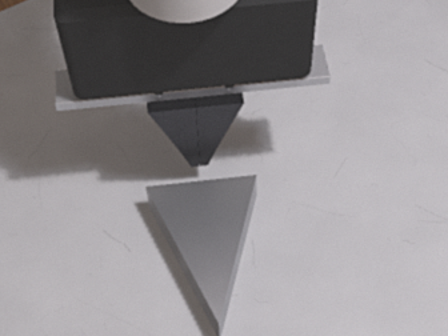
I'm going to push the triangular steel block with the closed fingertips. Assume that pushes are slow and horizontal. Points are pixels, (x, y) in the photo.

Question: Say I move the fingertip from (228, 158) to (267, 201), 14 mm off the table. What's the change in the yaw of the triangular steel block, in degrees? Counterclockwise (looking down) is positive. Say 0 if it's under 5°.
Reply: -28
